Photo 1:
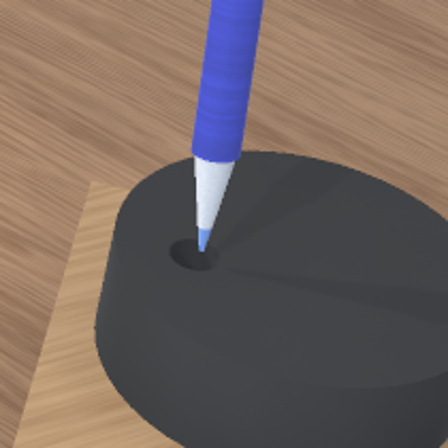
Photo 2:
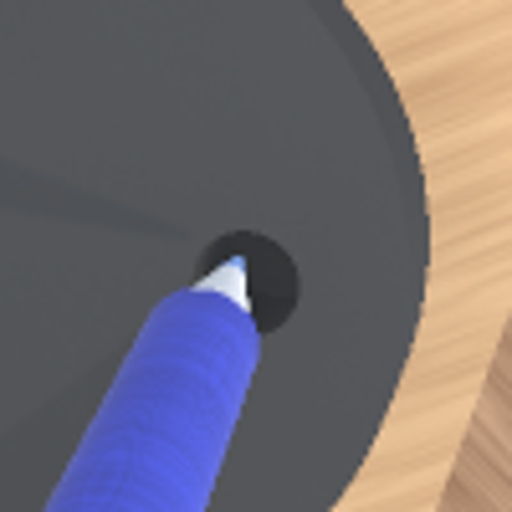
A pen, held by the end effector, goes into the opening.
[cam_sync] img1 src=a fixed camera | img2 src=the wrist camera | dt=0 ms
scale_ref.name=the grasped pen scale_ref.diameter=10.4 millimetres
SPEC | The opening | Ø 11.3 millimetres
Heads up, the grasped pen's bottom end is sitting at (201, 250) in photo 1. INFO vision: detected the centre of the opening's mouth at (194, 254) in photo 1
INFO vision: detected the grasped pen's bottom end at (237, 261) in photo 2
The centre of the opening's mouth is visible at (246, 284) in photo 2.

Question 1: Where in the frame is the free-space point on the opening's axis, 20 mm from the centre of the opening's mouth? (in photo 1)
(212, 179)
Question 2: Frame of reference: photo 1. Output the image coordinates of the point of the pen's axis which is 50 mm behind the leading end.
(232, 34)
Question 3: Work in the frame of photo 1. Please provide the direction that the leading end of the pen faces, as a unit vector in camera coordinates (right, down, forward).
[-0.09, 0.88, 0.46]
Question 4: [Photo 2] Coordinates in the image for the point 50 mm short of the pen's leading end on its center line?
(147, 464)
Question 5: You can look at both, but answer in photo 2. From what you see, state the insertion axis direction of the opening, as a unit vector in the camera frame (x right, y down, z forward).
[0.00, -0.30, 0.95]
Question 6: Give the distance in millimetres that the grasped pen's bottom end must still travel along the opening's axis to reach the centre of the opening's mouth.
3.5 mm
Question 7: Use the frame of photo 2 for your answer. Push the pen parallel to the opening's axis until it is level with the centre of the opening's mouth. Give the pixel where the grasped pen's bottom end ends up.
(243, 255)
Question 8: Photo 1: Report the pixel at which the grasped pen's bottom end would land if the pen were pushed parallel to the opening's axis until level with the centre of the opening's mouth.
(198, 263)
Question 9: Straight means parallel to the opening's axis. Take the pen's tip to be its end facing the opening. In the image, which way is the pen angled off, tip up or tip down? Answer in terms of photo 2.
Tip up
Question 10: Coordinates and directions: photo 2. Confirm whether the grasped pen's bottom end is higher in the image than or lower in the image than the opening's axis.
Higher
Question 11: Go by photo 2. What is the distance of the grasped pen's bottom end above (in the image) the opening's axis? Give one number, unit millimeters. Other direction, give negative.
3.1
